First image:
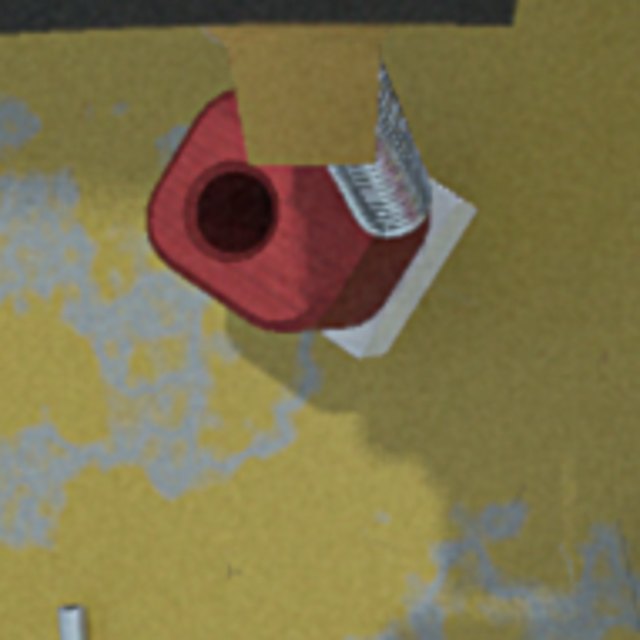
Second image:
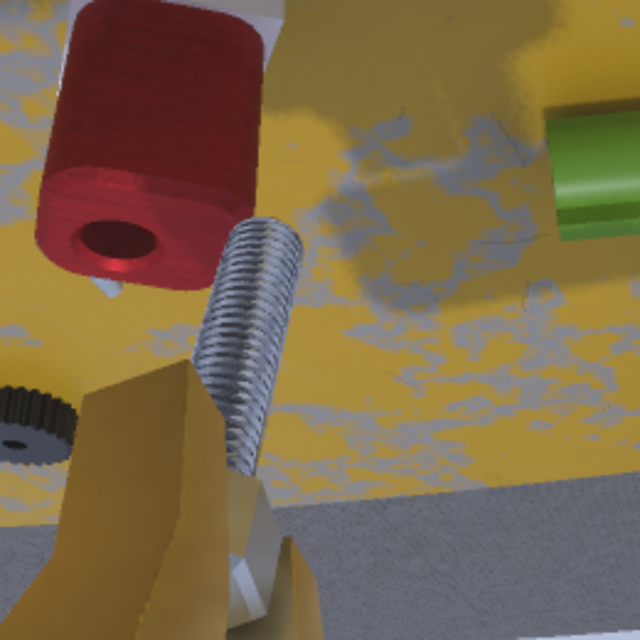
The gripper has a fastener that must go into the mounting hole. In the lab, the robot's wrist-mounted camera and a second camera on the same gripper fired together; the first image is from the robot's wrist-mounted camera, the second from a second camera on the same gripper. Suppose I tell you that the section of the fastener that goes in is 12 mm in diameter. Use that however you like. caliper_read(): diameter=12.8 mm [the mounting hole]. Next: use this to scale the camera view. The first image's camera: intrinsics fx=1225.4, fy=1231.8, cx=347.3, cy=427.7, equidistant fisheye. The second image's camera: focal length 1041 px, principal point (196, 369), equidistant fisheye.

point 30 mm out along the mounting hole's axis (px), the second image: (94, 415)
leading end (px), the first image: (393, 200)
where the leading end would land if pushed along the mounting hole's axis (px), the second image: (267, 221)
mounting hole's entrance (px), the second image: (117, 246)
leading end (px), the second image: (266, 245)
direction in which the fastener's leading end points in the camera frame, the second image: [0.21, -0.69, 0.69]
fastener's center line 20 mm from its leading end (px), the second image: (243, 332)
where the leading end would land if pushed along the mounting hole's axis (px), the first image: (399, 203)
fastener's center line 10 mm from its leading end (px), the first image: (378, 168)
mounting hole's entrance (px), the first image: (230, 211)
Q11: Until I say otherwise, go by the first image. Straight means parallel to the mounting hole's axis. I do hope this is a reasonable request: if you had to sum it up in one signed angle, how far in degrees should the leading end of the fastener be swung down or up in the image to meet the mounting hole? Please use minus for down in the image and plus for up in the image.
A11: +19.8°
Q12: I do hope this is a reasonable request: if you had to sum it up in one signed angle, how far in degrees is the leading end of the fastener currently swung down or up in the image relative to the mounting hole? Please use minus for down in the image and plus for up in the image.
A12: -19.8°
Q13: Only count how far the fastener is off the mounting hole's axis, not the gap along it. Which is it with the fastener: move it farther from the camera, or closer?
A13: Move it farther from the camera, 24.8 mm.
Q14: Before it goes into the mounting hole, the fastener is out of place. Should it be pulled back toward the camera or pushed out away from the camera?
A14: Pushed out
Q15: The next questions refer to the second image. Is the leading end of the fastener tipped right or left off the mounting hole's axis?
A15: right
